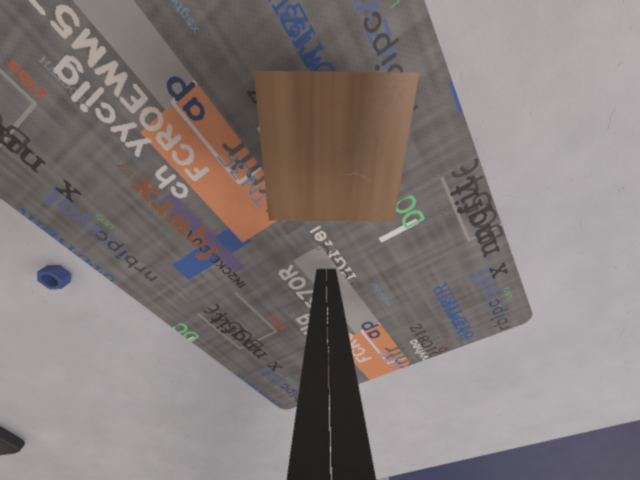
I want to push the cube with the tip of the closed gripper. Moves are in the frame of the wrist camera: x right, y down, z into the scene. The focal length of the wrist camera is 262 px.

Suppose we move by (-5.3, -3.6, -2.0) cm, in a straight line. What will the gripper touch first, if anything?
Nothing

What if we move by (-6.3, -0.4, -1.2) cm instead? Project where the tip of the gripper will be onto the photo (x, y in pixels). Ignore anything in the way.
(200, 268)
